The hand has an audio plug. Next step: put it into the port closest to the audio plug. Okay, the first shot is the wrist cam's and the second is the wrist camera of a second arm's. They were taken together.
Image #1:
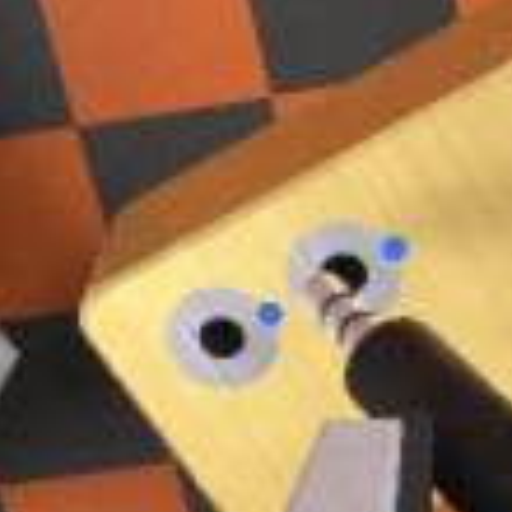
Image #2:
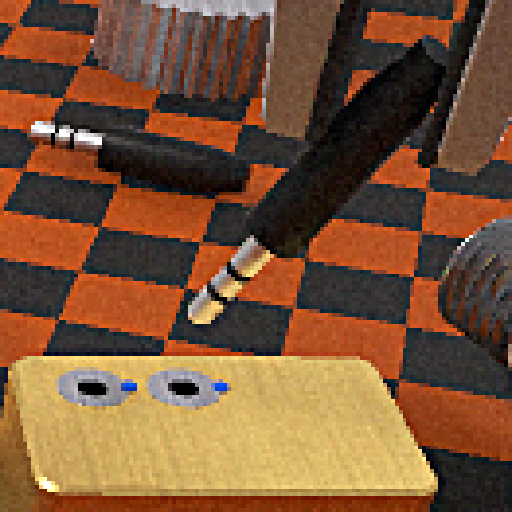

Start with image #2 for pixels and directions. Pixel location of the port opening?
(183, 388)

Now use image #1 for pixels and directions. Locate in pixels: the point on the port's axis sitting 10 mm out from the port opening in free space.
(335, 332)

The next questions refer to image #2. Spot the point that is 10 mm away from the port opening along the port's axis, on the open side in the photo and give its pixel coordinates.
(201, 317)

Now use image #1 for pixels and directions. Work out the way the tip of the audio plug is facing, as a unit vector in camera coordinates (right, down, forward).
[-0.46, -0.43, 0.77]

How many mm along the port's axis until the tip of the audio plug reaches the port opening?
8.4 mm

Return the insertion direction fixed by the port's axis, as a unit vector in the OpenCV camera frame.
[0.00, -0.50, 0.86]

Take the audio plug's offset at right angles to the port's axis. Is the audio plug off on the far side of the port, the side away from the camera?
No

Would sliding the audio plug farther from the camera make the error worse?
No

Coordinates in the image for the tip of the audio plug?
(318, 291)

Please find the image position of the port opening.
(344, 274)

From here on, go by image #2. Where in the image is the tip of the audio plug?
(195, 317)

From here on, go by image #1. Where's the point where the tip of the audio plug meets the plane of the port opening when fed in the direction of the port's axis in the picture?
(326, 244)

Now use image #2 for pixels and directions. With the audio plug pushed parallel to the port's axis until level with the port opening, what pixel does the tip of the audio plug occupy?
(180, 376)

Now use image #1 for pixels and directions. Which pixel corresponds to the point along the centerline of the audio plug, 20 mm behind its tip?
(430, 403)

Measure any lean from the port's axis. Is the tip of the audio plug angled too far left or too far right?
Too far left

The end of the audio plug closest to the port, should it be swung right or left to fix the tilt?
It should be swung right.

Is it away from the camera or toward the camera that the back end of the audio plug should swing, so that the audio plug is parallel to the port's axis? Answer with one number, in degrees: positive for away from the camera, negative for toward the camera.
7

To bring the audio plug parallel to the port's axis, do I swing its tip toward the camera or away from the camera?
toward

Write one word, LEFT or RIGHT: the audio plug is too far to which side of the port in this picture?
LEFT

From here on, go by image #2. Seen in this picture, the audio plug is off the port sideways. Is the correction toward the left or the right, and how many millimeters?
Toward the right, 0.7 mm

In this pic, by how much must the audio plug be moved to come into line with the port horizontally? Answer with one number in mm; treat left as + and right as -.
-0.7 mm

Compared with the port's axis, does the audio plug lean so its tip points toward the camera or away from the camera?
away

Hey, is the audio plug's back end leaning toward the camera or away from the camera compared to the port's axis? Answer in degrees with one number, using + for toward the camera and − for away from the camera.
5
